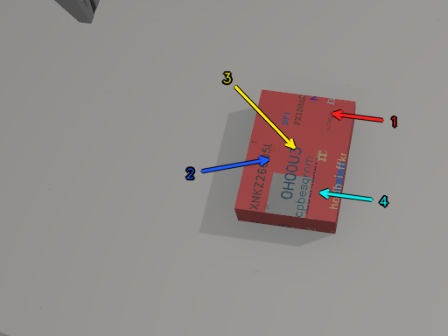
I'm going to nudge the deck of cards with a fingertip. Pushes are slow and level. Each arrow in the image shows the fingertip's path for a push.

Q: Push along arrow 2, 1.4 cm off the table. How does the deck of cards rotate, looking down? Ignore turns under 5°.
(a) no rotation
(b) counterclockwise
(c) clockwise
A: a
